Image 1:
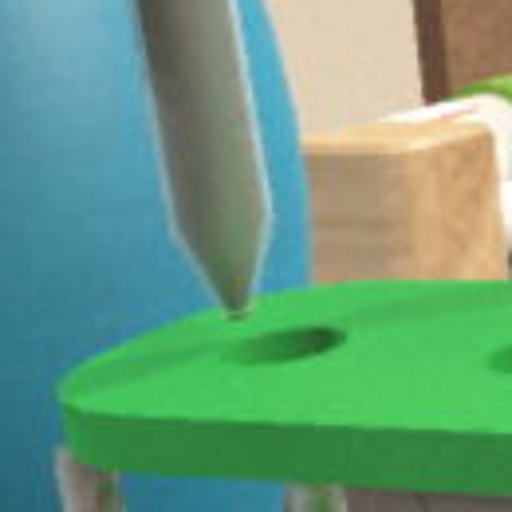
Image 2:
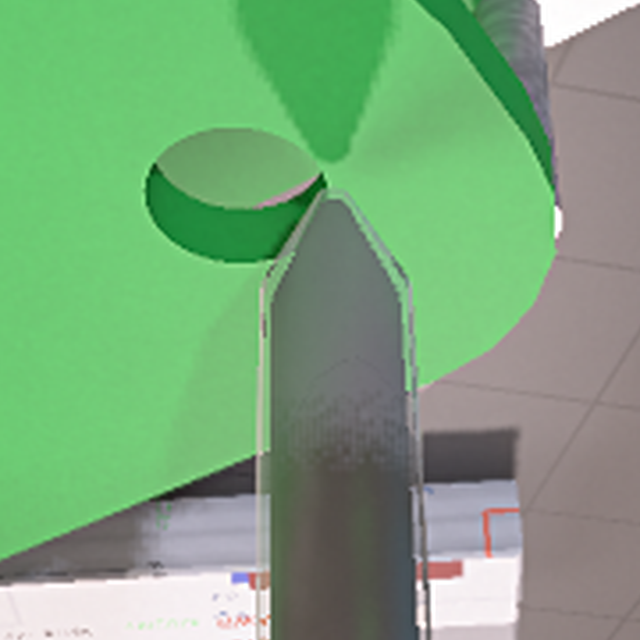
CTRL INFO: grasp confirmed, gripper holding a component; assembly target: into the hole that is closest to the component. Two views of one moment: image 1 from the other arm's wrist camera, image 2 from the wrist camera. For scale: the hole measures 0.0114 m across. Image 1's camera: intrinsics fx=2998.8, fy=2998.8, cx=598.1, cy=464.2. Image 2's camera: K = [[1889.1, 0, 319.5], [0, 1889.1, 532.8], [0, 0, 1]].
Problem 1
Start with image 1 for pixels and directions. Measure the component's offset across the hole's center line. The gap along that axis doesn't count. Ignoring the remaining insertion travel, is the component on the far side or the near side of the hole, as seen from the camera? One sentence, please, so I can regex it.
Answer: It is on the far side.
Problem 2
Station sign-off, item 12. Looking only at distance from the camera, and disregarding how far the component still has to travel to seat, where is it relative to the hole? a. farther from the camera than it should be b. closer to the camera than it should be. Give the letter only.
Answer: a
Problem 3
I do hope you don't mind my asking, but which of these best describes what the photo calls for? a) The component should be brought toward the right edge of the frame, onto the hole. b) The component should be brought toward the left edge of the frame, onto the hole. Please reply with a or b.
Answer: a
